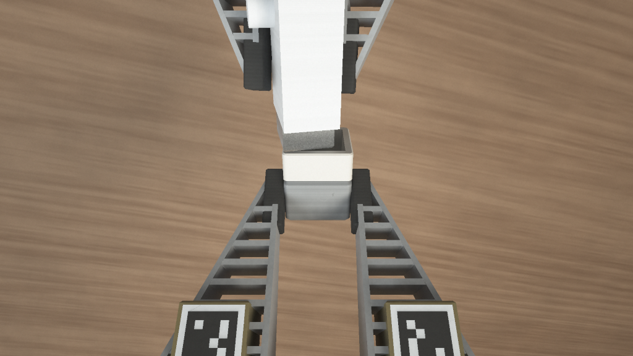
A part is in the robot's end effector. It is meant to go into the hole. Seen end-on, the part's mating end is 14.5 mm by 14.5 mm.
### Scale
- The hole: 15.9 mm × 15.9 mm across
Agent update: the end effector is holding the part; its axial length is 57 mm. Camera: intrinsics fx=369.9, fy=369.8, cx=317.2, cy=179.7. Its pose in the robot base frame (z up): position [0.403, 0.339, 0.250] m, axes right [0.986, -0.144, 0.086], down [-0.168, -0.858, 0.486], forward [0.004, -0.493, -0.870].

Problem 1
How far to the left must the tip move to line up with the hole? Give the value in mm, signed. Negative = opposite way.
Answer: -4.0

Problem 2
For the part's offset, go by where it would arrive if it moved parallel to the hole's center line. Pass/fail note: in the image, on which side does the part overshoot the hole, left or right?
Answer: Left

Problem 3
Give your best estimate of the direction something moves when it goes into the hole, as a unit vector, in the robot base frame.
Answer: [-0.14, -0.99, -0.02]

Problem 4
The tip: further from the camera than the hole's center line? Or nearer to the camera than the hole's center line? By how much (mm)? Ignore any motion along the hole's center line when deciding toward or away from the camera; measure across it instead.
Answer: nearer, 2.0 mm

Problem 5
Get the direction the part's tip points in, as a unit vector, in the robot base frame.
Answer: [-0.15, -0.99, -0.02]

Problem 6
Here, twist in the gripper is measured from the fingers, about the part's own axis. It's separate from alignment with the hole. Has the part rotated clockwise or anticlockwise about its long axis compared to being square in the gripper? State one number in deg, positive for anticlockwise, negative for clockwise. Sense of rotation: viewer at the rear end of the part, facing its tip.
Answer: 20.6

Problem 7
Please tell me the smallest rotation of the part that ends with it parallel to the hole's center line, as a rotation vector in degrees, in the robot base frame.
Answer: [0, 0, 0]

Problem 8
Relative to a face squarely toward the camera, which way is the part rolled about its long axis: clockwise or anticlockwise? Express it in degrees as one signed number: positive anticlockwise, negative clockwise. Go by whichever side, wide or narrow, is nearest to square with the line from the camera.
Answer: 10.1

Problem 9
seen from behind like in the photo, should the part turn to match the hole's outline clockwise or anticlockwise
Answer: clockwise

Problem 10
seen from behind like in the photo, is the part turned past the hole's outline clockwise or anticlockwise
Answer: anticlockwise
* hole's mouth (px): (317,139)
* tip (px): (304,139)
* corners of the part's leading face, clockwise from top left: (278,132), (321,129), (332,147), (284,151)
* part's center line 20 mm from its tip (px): (303,72)
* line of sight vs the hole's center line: 66.1 degrees
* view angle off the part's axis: 66.1 degrees
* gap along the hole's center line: 0.8 mm
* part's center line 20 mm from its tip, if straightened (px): (303,72)
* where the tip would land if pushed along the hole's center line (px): (304,142)
